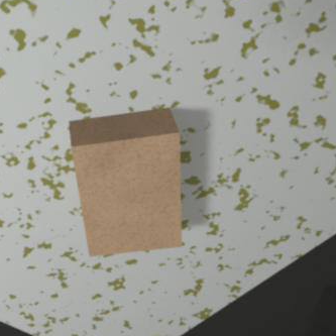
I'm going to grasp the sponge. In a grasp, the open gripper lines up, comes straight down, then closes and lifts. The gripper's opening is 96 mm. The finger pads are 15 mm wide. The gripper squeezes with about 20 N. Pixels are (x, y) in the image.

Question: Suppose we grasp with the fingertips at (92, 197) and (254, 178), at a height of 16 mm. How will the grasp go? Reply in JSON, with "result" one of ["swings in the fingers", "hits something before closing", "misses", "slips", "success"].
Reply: {"result": "hits something before closing"}
